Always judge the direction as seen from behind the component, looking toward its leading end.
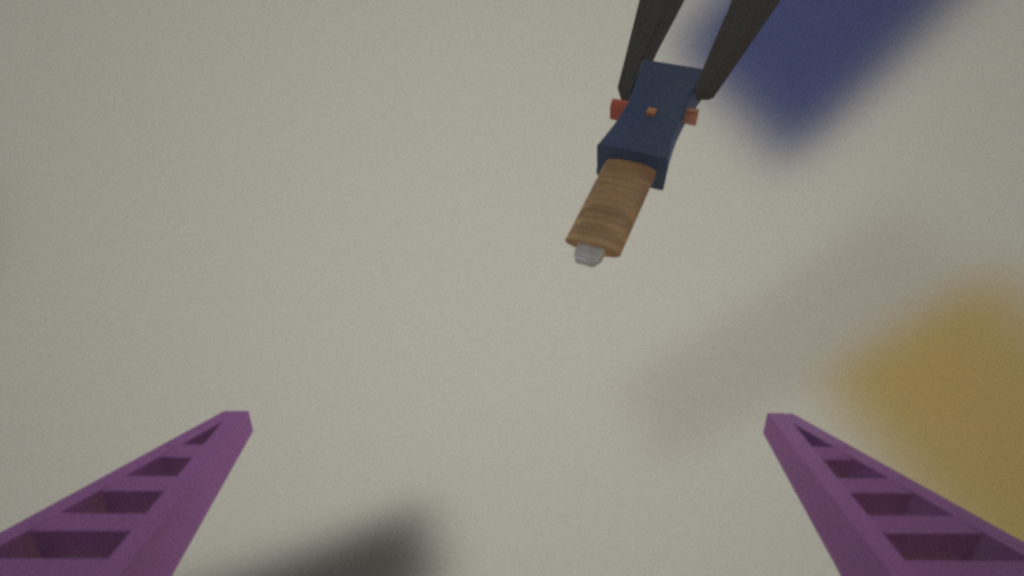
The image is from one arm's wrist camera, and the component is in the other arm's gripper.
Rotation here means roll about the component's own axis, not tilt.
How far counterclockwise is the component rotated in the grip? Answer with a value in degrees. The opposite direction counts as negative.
15
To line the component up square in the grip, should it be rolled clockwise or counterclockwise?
Clockwise
